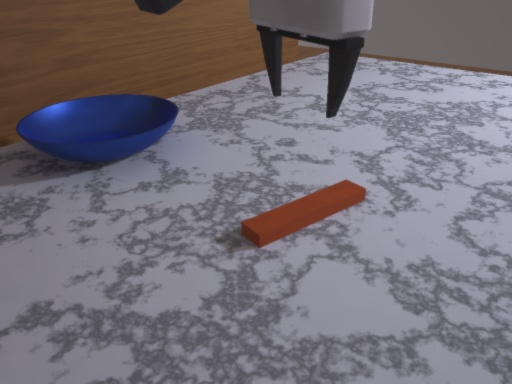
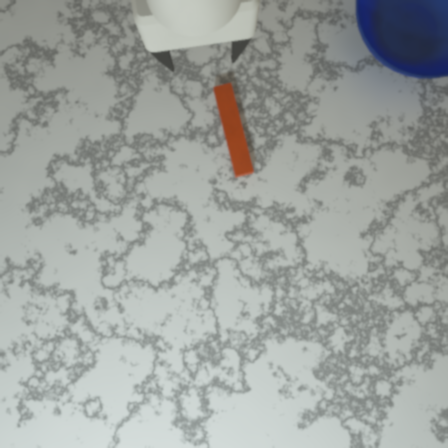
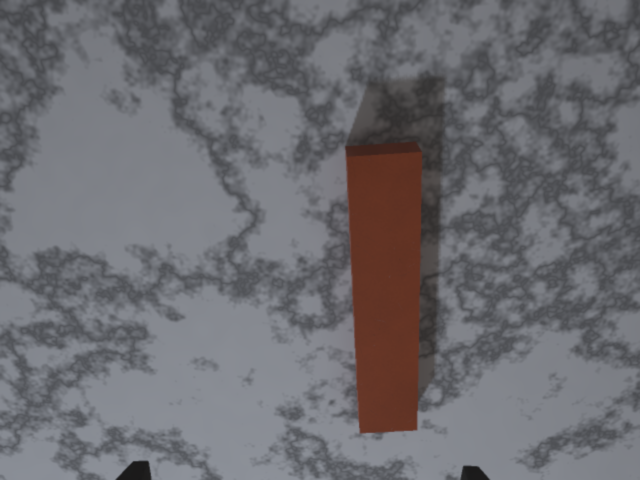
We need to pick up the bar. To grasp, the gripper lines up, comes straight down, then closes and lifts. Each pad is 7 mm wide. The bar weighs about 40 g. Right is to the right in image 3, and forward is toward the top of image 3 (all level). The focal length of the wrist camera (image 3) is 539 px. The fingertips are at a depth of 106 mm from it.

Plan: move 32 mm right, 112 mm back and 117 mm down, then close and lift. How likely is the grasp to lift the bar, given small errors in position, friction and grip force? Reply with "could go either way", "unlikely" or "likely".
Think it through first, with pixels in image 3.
Open fingertips: [316, 435] and [442, 437]
Their height above the table: 3 mm
Way in: clear.
Between the pads: nothing. They close 9 mm to the side of it.
Answer: unlikely

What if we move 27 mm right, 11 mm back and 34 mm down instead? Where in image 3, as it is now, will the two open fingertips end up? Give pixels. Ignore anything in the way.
[296, 393] and [528, 397]

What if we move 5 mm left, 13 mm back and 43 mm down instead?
[181, 376] and [401, 380]

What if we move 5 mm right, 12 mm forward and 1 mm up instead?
[166, 429] and [495, 434]
